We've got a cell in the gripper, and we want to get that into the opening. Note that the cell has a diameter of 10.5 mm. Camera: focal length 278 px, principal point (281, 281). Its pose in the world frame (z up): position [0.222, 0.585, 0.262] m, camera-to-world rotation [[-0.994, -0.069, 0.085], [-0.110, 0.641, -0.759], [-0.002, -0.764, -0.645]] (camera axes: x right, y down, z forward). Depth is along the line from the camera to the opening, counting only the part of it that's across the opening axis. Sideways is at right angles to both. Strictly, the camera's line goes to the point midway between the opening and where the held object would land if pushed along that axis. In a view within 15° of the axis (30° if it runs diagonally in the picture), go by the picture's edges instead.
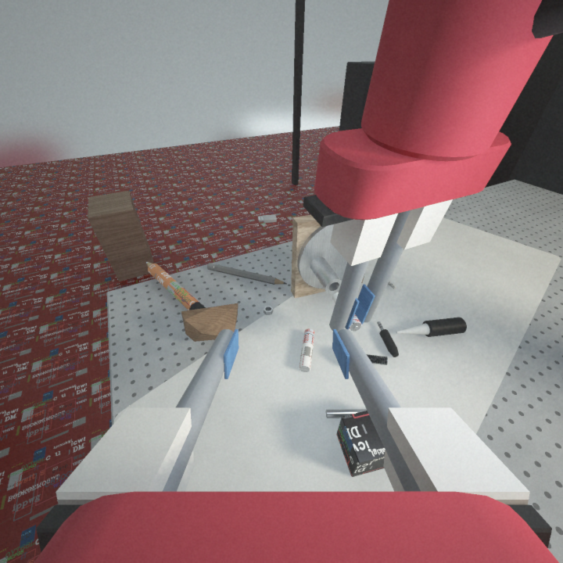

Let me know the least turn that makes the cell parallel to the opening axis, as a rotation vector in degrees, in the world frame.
[-7, -3, 7]

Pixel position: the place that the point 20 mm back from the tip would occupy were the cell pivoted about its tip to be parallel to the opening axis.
(347, 310)

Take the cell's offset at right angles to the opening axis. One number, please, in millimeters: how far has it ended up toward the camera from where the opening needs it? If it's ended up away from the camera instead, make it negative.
-4.4 mm

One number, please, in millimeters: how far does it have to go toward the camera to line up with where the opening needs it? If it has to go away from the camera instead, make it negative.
+4.4 mm

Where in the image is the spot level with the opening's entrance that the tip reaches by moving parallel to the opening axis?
(333, 290)

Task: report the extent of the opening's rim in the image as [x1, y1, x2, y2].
[328, 282, 339, 290]

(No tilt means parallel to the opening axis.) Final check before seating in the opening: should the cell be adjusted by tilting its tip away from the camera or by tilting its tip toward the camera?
It should be adjusted by tilting its tip 10° toward the camera.

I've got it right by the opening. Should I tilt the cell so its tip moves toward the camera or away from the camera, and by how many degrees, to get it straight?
Tip toward the camera, 10°

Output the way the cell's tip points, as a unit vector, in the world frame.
[0.29, -0.95, -0.13]

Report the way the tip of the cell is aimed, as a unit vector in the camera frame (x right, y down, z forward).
[-0.19, -0.53, 0.83]

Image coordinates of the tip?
(337, 296)

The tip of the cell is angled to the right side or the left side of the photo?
It is angled to the right side.

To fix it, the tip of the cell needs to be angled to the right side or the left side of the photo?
It needs to be angled to the left side.

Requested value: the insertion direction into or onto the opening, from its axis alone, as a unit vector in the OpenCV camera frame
[-0.31, -0.61, 0.73]

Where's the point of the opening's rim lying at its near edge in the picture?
(331, 283)

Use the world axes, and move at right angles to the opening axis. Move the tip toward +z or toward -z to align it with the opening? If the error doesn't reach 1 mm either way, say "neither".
+z

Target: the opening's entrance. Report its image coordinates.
(334, 286)

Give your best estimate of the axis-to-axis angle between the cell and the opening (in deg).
10
